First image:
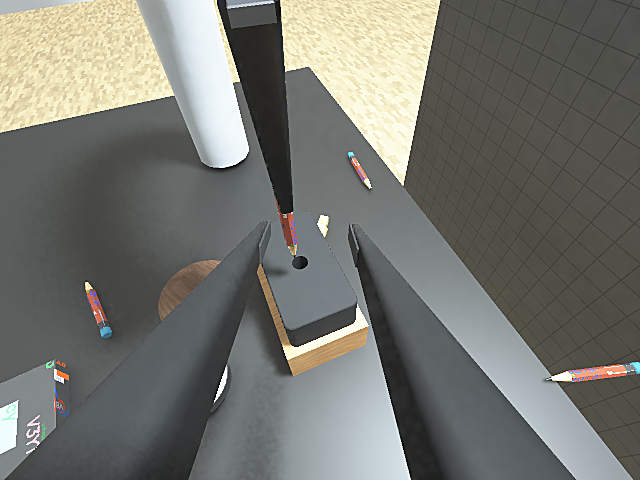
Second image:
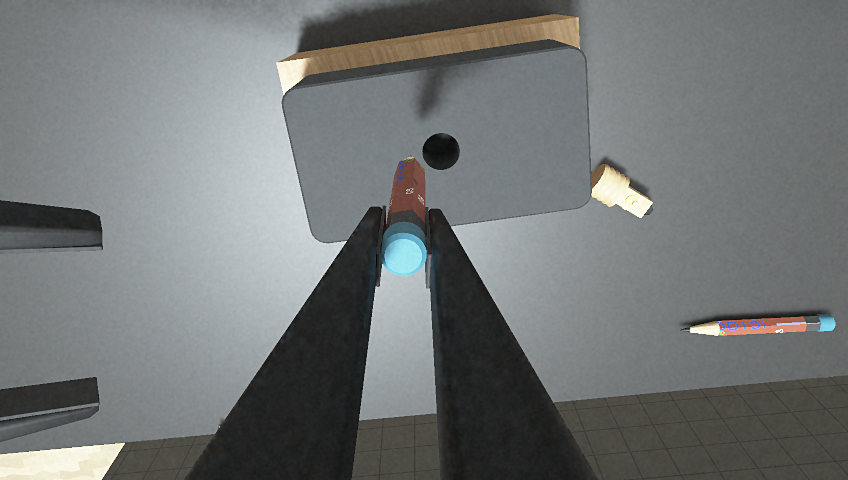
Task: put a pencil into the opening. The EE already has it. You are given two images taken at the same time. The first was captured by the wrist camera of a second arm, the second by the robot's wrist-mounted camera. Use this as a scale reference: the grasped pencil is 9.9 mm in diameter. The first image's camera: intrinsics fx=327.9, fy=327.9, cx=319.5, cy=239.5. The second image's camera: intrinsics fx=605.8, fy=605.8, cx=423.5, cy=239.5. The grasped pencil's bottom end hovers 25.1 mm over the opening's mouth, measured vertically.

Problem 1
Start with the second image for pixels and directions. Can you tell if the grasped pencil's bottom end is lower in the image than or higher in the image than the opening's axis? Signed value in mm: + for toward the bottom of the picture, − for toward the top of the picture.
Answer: -4.3

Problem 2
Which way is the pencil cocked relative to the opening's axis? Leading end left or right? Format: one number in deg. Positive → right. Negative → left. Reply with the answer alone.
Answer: 0.8

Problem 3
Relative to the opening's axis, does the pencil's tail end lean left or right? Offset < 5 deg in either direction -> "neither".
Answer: neither

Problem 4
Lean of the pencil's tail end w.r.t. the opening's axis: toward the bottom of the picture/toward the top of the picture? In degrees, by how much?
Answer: Up, 0.8 deg
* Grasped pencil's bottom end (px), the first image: x=294, y=257
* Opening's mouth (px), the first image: x=300, y=262
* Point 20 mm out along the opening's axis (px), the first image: x=297, y=249
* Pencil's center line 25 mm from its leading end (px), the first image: x=290, y=239
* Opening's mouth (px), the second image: x=441, y=151
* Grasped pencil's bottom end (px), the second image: x=410, y=157
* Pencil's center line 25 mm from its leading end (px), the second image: x=409, y=175
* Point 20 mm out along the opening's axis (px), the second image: x=443, y=165
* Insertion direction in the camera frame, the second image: [-0.02, -0.38, 0.93]
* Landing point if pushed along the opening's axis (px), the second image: x=411, y=140
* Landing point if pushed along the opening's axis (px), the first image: x=297, y=274
